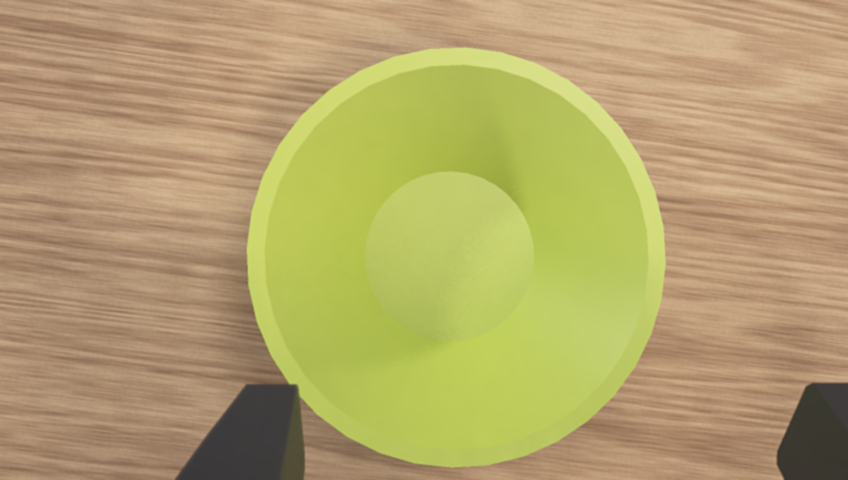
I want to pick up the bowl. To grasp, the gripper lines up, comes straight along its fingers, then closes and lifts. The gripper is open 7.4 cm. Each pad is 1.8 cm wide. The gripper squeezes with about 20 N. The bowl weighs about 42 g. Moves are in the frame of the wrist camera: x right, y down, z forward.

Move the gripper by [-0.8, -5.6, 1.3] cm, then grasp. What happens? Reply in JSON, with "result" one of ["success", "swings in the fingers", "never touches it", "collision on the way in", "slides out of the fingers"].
{"result": "never touches it"}

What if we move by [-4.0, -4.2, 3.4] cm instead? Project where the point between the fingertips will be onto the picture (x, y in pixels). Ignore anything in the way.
[319, 165]

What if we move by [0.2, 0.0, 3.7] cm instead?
[527, 375]

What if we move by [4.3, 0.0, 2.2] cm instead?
[765, 390]

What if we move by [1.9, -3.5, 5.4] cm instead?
[593, 206]
